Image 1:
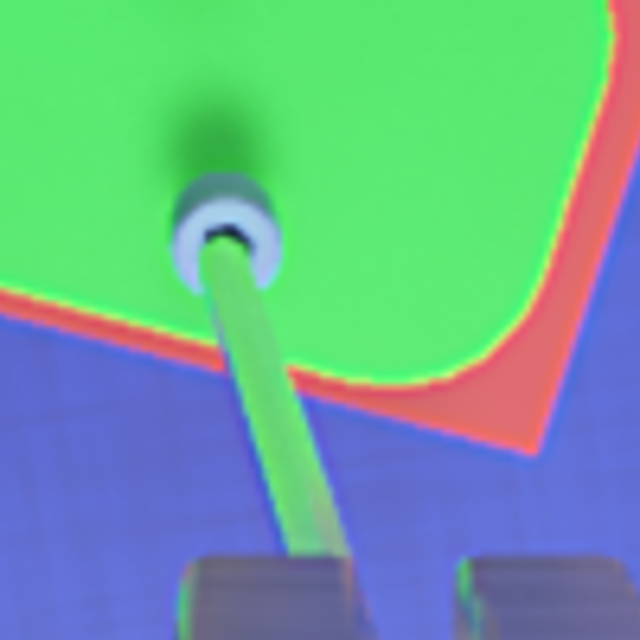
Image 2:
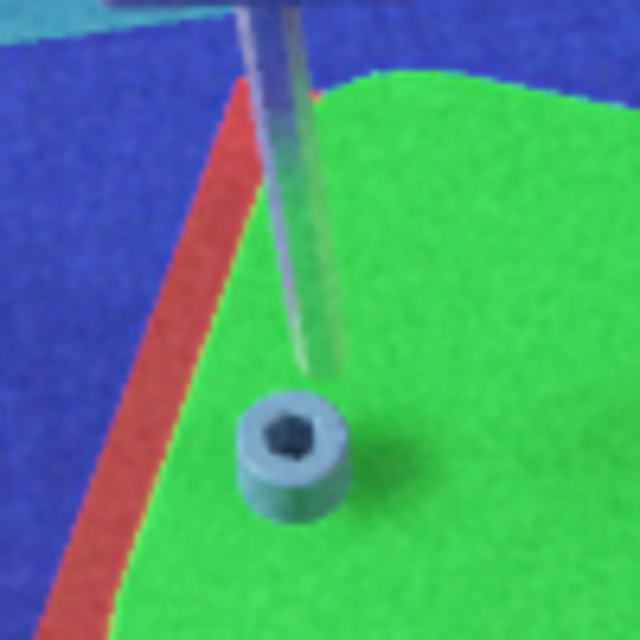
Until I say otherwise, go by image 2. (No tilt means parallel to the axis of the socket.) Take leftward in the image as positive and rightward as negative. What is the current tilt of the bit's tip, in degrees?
-3.9°

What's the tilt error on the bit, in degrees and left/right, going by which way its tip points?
3.9° right

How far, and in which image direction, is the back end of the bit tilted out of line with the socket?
3.9° to the left

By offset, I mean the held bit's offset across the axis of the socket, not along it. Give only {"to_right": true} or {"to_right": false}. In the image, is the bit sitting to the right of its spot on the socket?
{"to_right": true}

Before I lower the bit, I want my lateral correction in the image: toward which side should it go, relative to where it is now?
The left.

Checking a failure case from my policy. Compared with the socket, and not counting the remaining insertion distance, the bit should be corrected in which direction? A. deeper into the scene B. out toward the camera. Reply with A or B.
B

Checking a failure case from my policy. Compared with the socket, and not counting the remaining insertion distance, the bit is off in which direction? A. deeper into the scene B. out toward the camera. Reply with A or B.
A

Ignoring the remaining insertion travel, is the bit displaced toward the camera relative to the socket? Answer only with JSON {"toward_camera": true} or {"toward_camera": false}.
{"toward_camera": false}

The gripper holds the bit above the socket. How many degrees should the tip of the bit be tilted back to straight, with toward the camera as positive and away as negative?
+5.4°

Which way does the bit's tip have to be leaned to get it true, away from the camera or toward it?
Toward

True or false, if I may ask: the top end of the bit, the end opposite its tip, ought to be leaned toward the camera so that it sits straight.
False
